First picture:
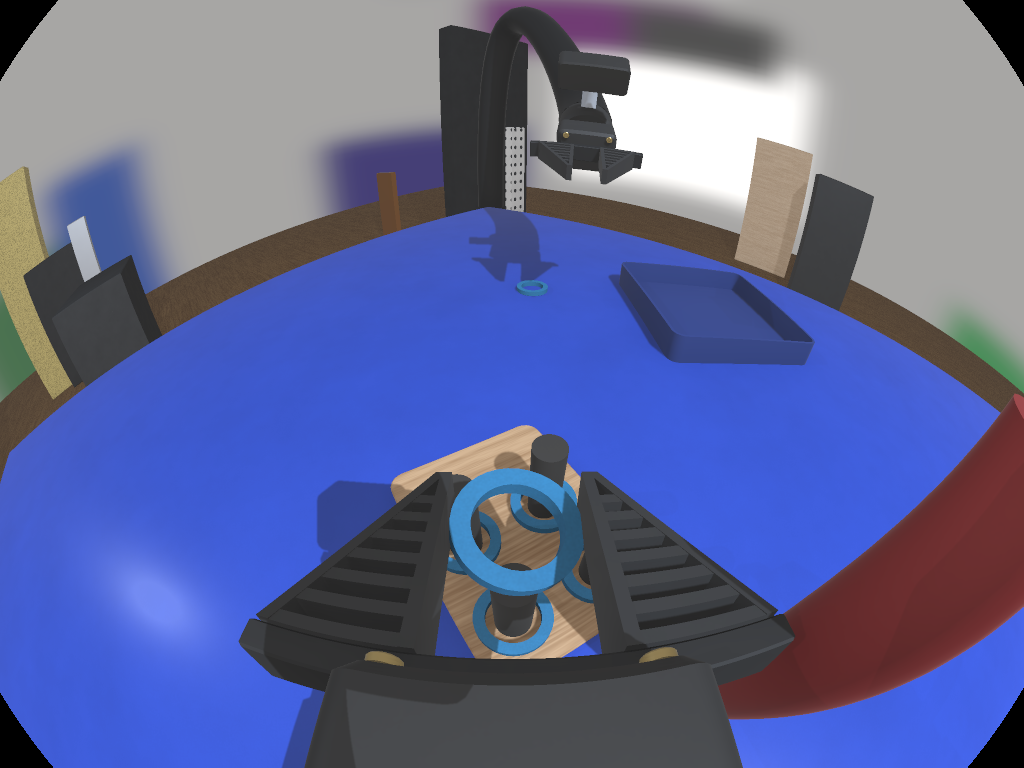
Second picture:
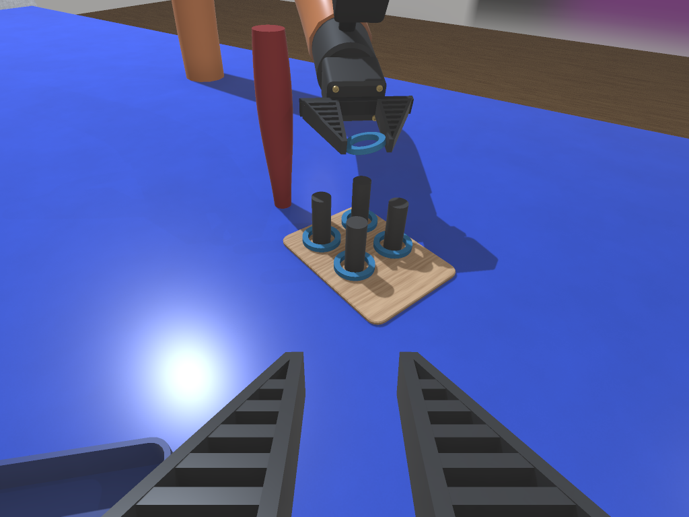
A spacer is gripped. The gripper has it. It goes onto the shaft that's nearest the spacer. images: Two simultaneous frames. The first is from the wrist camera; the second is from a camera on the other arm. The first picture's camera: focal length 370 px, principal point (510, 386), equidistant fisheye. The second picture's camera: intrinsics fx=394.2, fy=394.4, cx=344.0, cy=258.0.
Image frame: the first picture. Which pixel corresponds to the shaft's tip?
(514, 584)

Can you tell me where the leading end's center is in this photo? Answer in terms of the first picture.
(515, 533)

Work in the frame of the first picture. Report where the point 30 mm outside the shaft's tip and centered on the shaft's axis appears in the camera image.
(515, 539)

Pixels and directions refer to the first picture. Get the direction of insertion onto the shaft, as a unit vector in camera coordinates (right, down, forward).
[0.00, 0.78, 0.63]

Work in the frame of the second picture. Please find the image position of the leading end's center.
(365, 146)

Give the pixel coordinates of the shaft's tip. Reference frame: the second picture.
(362, 180)

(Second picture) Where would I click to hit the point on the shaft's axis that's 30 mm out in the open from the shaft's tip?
(364, 144)

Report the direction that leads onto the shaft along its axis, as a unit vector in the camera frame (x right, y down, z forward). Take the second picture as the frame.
[-0.03, 0.76, 0.65]

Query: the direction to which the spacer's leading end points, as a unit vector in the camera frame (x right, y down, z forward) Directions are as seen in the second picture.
[0.17, 0.78, 0.61]

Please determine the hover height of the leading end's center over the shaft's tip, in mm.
30

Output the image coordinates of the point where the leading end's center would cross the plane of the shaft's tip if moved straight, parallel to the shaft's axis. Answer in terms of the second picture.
(362, 181)

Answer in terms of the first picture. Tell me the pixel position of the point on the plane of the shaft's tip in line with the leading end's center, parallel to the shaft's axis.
(514, 579)

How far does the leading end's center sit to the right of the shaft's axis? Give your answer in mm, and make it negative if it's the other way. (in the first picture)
0

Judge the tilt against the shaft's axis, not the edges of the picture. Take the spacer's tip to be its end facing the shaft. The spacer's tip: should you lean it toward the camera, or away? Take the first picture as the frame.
toward

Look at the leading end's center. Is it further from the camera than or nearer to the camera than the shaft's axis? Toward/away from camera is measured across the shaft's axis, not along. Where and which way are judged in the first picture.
Further

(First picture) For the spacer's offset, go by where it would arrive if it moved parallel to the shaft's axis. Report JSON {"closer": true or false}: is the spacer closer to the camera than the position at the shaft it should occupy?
{"closer": false}

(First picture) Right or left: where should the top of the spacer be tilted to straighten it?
left

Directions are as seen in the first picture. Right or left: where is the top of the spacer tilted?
right

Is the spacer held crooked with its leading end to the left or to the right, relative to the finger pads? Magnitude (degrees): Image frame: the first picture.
11° left

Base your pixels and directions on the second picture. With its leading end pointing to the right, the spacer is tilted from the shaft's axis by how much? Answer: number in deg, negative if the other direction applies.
12
